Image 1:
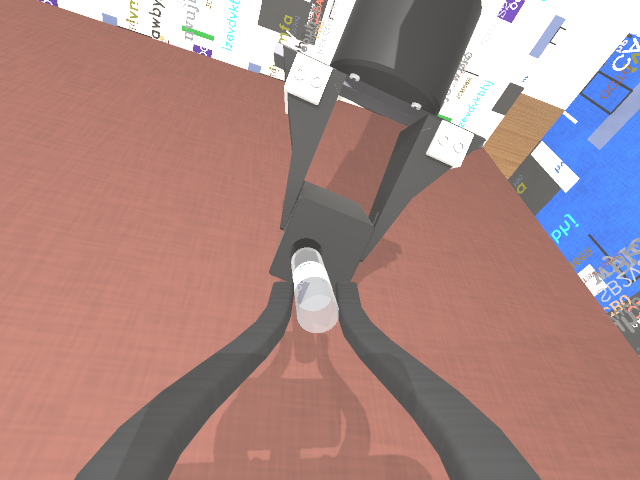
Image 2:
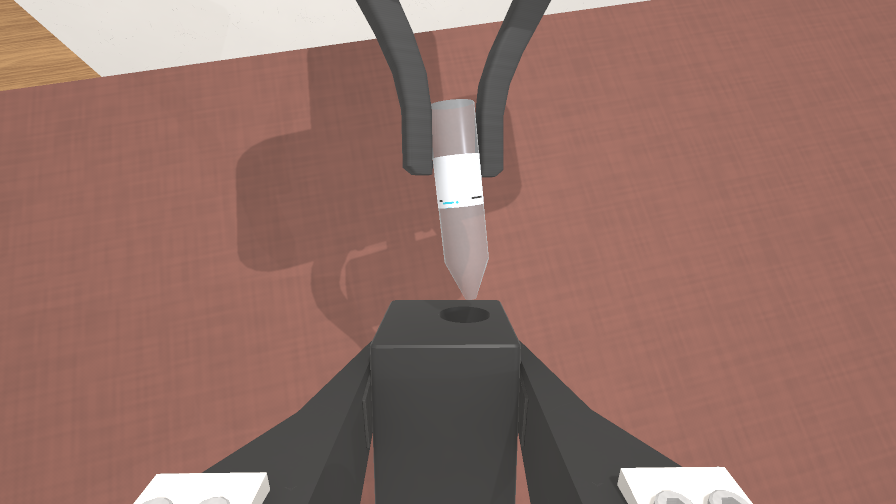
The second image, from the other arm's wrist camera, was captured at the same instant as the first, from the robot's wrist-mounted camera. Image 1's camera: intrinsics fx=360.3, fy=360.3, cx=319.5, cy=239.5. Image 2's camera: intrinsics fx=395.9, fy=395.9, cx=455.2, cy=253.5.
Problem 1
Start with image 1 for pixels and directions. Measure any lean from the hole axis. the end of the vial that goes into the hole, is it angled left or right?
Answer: left
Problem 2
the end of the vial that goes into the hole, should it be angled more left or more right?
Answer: right
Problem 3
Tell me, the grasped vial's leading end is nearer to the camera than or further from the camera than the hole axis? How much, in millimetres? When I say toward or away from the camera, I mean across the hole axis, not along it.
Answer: 2.9 mm nearer
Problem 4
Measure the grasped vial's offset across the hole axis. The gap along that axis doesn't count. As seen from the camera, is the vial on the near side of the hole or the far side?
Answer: near
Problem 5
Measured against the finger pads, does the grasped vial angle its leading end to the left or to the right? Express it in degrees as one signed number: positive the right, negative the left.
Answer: -7
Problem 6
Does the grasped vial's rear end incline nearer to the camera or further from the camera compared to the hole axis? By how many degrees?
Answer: 1° further
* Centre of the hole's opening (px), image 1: (306, 254)
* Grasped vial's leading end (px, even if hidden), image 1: (304, 252)
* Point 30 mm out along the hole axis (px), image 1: (304, 277)
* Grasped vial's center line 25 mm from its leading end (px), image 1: (309, 273)
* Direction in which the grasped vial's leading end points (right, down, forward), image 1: [-0.12, -0.31, 0.94]
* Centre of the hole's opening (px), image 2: (464, 314)
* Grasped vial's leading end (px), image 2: (470, 298)
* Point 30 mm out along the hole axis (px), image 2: (465, 222)
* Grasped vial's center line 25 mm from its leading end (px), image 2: (462, 220)
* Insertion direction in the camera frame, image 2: [-0.01, 0.99, 0.17]
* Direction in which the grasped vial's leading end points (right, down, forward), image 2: [0.11, 0.98, 0.18]
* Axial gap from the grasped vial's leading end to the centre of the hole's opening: 6.1 mm
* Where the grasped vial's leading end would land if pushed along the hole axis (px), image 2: (470, 316)
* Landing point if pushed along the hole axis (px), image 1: (305, 248)
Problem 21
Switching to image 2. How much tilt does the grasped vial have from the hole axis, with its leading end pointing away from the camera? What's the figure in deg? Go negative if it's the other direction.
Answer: 1
